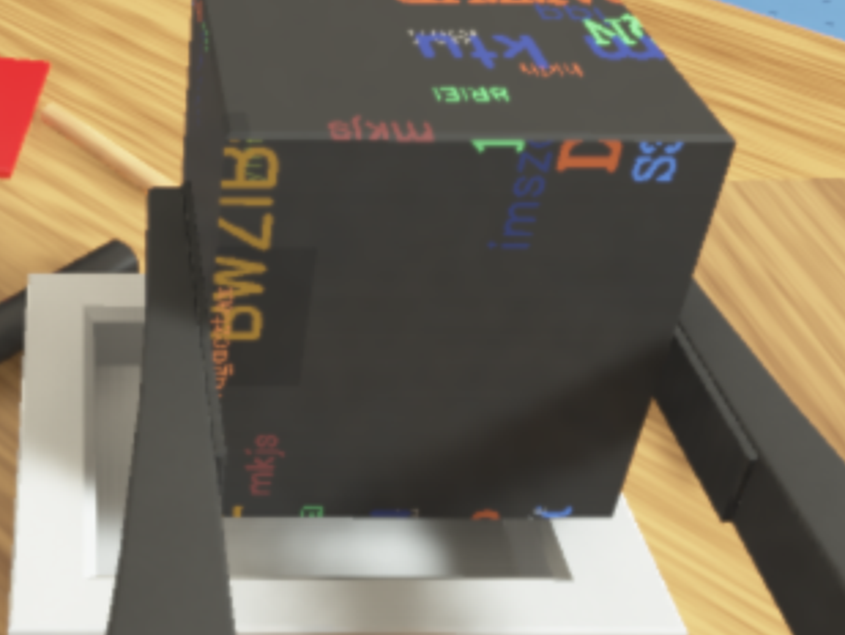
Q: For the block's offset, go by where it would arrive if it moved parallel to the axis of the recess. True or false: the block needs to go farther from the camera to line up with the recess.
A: False

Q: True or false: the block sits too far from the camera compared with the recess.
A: True

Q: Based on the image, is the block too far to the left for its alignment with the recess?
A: No

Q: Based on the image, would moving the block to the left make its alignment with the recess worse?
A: No
